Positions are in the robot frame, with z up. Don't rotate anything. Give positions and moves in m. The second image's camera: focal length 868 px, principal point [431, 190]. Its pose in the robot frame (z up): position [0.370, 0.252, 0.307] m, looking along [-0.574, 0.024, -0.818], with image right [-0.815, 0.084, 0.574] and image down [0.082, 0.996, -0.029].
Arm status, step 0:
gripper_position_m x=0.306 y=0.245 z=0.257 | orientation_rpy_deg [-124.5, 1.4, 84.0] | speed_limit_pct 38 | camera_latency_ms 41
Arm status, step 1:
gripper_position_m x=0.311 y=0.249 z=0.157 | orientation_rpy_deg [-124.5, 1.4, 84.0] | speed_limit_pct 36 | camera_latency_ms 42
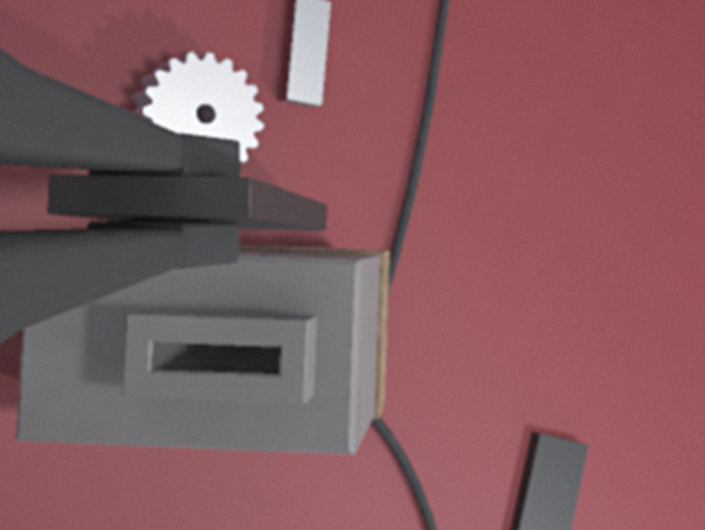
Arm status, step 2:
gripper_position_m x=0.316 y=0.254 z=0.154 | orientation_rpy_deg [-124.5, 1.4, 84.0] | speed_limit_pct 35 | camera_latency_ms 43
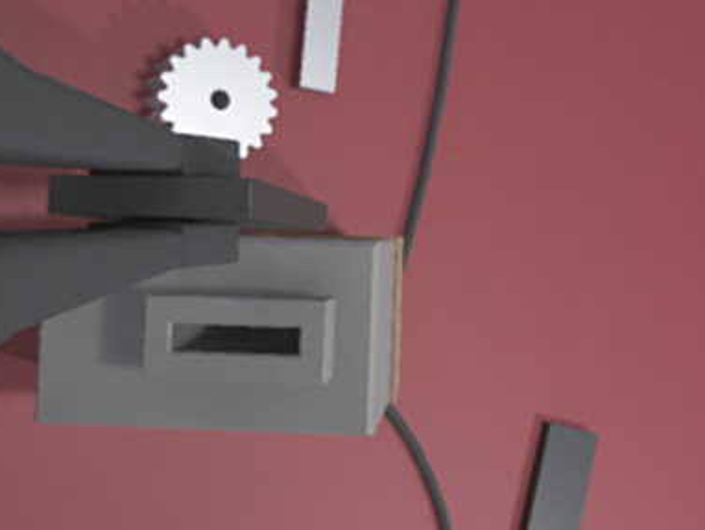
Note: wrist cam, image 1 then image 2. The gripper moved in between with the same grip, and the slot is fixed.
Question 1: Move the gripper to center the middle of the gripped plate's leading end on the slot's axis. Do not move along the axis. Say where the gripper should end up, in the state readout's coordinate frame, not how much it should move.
x=0.328 y=0.284 z=0.149
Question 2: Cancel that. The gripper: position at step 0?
x=0.306 y=0.245 z=0.257
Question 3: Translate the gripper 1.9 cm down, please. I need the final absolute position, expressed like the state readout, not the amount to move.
x=0.316 y=0.254 z=0.135
